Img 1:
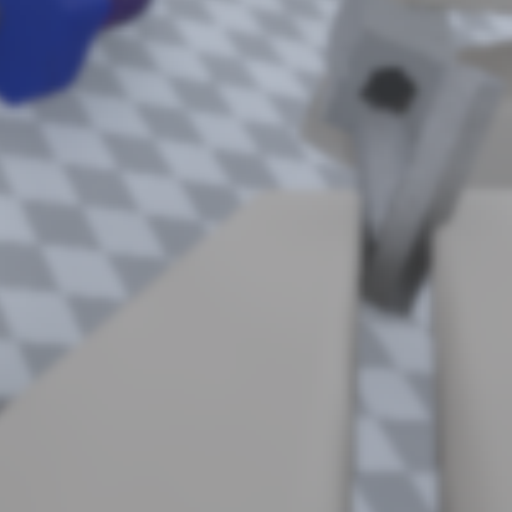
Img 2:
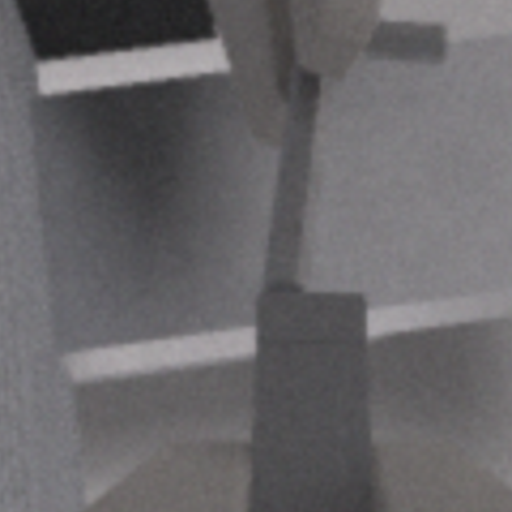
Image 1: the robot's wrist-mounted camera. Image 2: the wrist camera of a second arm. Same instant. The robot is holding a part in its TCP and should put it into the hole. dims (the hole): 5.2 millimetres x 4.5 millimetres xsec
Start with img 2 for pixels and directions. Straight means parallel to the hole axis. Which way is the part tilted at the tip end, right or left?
Left

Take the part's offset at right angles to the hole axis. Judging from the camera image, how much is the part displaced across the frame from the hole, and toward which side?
2.6 mm toward the left

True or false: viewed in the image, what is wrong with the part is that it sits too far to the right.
False
